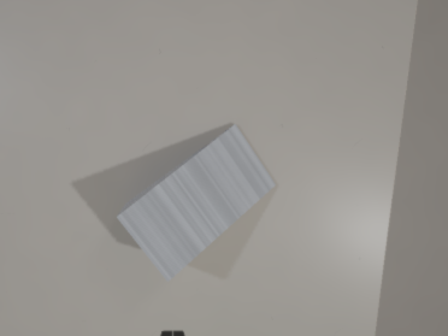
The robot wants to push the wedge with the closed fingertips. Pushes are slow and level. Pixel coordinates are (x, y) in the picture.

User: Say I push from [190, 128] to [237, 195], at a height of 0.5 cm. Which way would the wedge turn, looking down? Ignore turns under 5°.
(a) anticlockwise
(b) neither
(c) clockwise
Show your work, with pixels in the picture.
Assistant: In the picture, it goes mostly down.
The center of mass is at [185, 208].
The push's line passes right of the center of mass.
Pushing down, right of the center of mass, turns it clockwise.
Answer: c
